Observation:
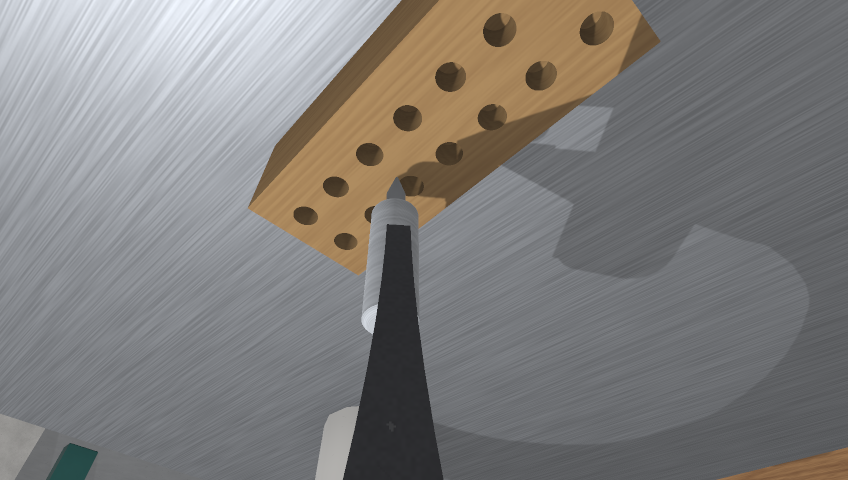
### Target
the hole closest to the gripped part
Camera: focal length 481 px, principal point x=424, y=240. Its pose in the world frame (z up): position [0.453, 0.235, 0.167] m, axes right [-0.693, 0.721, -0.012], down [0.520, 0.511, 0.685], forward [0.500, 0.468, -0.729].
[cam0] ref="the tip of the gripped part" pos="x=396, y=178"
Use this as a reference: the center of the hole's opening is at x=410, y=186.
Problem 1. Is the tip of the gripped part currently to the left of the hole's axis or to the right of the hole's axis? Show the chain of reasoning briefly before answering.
Tip at x=396, y=178, hole at x=410, y=186
Gap along the axis ≈ 0.2 mm
Pushed straight in, it lands at x=396, y=177
Its miss has a component of 14.7 px to the left
Scale that way ≈ 3.06 px/mm
Offset = 14.7 / 3.06 = 4.8 mm
So: Left

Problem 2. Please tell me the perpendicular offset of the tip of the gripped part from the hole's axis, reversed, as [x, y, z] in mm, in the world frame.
[-0.7, 5.6, 0.0]

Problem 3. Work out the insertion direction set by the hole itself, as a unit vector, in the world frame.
[0.00, 0.00, -1.00]

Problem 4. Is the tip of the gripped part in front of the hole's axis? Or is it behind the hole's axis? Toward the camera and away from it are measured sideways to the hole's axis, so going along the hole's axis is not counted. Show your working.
Tip at x=396, y=178, hole at x=410, y=186
Gap along the axis ≈ 0.2 mm
Pushed straight in, it lands at x=396, y=177
Its miss has a component of 7.5 px toward the viewer
Scale that way ≈ 2.47 px/mm
Offset = 7.5 / 2.47 = 3.0 mm
So: In front

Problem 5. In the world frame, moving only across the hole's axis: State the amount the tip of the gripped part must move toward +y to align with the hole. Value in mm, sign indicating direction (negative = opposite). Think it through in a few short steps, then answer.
Move to the right ≈ 4.8 mm, along [-0.63, 0.78, 0.00]
Move away from the viewer ≈ 3.0 mm, along [0.78, 0.63, 0.00]
y: 4.8 × 0.78 + 3.0 × 0.63 = 5.6 mm
So: 5.6

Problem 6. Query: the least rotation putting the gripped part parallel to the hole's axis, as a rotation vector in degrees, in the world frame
[1, 1, 0]

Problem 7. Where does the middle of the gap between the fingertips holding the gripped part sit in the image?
x=395, y=261

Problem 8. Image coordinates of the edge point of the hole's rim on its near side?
x=411, y=175

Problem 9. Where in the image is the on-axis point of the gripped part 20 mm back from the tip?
x=395, y=218

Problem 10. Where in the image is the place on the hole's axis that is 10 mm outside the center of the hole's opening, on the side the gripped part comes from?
x=409, y=205

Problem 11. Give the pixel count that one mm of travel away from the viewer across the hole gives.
2.4

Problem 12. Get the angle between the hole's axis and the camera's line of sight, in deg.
37°

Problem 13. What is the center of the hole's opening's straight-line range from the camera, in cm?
16.0 cm
